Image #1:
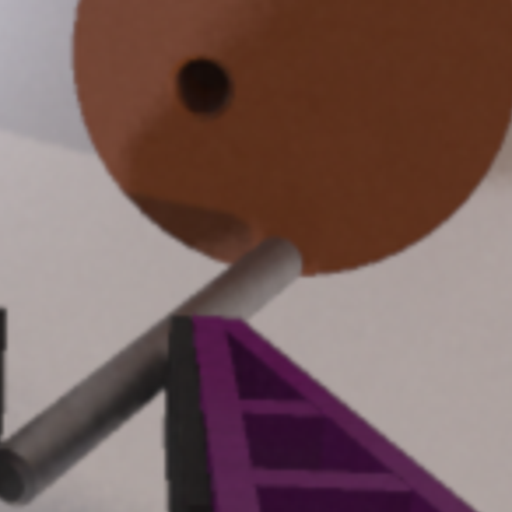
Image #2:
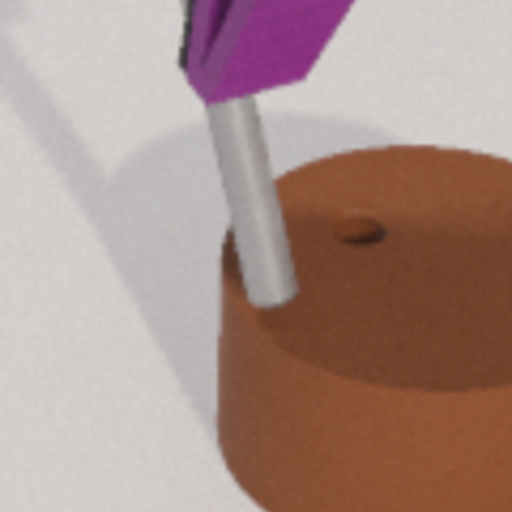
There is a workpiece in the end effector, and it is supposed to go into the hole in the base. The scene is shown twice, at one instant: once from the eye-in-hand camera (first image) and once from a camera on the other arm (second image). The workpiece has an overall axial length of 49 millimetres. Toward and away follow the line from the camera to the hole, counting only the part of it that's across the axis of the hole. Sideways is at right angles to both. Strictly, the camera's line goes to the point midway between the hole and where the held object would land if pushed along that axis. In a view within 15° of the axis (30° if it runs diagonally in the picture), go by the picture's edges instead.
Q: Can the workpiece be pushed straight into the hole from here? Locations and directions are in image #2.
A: Not yet. Swing the workpiece's back end 14° right and 14° towards the camera, pivoting on its tip. Move the workpiece 8.2 mm right and 16.2 mm away from the camera. Then guide it straight in.

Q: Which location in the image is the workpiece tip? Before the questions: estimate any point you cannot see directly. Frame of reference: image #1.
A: (281, 258)

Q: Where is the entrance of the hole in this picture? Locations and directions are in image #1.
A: (200, 88)

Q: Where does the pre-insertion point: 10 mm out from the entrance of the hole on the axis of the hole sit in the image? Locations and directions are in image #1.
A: (185, 115)

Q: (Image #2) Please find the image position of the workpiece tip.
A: (275, 300)

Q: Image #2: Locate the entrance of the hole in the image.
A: (359, 226)

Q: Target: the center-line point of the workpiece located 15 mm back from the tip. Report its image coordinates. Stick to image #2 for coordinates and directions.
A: (243, 162)

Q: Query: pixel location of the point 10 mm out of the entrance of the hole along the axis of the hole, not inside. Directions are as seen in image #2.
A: (363, 147)

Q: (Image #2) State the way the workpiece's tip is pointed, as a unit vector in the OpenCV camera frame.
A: [0.19, 0.92, 0.36]

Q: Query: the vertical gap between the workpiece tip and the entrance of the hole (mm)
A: 2.1

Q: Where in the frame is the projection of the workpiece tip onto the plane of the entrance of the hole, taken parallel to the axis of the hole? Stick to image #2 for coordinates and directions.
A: (274, 317)

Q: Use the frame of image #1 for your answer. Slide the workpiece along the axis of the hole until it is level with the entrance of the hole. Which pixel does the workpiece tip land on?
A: (283, 251)

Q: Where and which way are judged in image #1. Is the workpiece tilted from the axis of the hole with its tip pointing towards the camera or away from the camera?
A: Towards

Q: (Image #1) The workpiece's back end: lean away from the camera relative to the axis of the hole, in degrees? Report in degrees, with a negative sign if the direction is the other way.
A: +10
